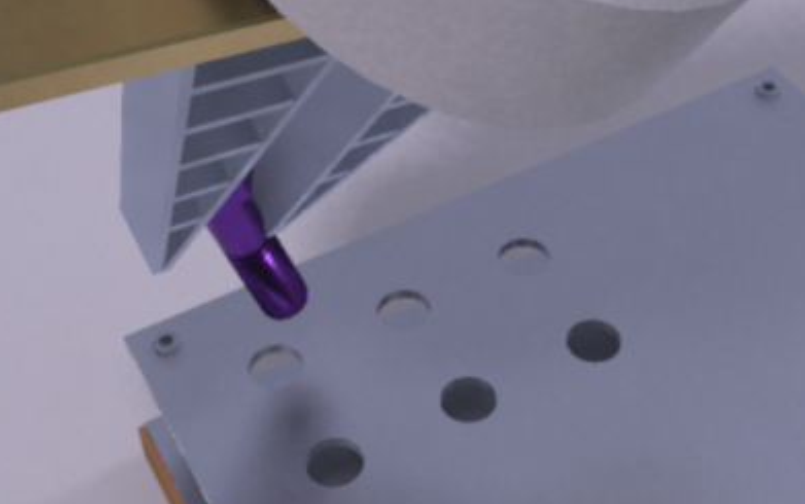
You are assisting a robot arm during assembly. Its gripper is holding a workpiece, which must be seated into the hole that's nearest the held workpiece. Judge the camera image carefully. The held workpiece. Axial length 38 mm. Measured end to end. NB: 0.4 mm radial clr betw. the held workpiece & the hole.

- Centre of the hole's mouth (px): (275, 366)
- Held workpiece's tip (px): (285, 299)
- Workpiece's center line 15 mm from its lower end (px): (251, 247)
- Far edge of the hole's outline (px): (272, 345)
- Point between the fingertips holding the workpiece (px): (202, 220)
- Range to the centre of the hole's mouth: 24.8 cm
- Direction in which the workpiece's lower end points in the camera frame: [0.27, 0.61, 0.75]
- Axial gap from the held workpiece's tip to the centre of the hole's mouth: 12.9 mm
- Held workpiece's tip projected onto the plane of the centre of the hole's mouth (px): (293, 353)
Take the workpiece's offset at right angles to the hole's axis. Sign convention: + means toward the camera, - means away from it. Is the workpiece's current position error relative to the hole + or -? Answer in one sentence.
The error is -.
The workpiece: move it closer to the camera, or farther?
Closer
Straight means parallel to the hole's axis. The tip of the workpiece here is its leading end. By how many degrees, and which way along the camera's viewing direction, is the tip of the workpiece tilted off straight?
8° away from the camera
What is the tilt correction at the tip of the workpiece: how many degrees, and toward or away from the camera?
8° toward the camera
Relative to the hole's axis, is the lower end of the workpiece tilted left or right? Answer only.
Right
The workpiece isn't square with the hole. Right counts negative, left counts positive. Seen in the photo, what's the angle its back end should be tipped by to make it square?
-15°
